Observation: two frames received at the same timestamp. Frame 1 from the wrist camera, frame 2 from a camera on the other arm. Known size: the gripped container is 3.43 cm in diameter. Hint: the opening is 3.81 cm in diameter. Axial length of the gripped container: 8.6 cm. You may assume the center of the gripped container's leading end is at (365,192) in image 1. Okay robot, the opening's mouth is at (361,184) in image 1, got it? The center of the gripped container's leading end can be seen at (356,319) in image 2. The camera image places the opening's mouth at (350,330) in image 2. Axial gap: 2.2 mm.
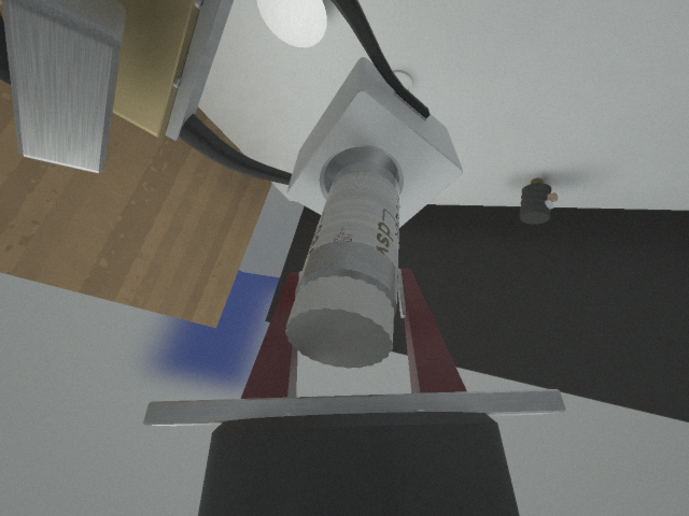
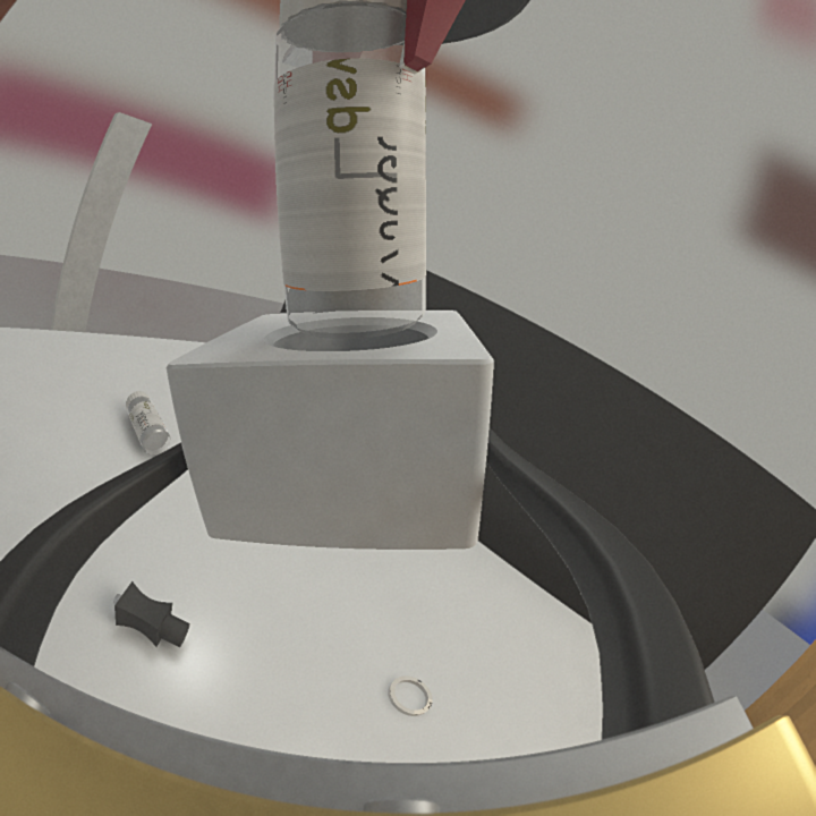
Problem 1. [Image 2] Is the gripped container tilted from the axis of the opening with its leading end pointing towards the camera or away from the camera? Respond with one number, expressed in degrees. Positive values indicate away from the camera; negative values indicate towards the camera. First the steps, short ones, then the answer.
If it were straight, the gripped container would be seen about 81° from end-on
It's seen about 74° from end-on
Its tail end leans 81 - 74 = 7° towards the camera, so its leading end points away from the camera
=> 7

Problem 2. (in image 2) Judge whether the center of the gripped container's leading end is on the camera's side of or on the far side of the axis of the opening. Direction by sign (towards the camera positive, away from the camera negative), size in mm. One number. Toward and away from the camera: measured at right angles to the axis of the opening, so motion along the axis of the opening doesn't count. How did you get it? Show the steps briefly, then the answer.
Image 2: leading end at (356,319), opening at (350,330)
Image 1: leading end at (365,192), opening at (361,184)
Let g be the gap along the axis, d the offset away from image 2's camera, and s the offset to the right in image 2
s ≈ 1.7 mm
In image 2 it looks 2.8 mm out along the axis: 0.98 g + 0.19 d = 2.8
In image 1 it looks 2.3 mm across the axis (right is positive): 0.88 d - 0.47 s = 2.3
Solving: g = 2.2 mm, d = 3.5 mm
=> -3.5

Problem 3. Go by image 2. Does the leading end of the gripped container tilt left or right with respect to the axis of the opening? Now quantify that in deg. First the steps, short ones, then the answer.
Leading end at (356,319)
50 mm back along its center line: (349,117)
If it were straight, that would be at (354,123)
The difference has a component of 5.2 px left
At about 4.26 px/mm, that's 5.2 / 4.26 = 1.2 mm
Its tail end leans asin(1.2 / 50) = 1° that way, so its leading end points right
=> Right, 1 degree
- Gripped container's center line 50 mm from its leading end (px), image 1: (353,260)
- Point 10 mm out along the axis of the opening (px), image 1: (360,196)
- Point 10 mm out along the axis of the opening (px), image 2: (349,289)
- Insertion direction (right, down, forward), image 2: [0.00, 0.93, 0.37]
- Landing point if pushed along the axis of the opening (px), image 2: (357,328)
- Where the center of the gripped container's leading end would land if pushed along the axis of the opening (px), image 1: (365,189)
